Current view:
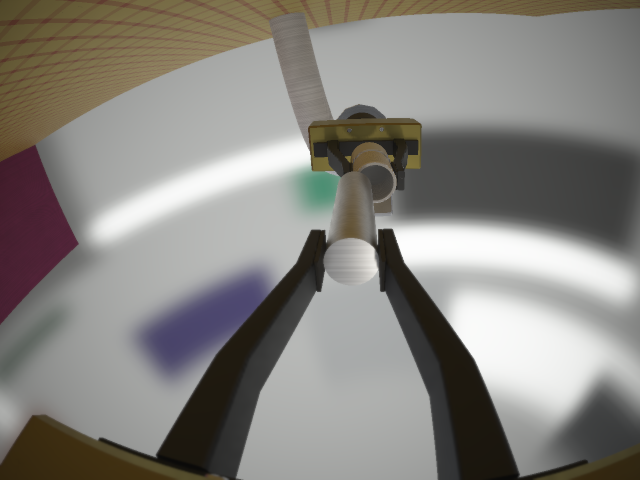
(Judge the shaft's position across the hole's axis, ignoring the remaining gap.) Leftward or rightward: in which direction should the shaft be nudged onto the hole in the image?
Rightward

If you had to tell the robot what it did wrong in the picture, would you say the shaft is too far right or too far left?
I'd say it's too far left.
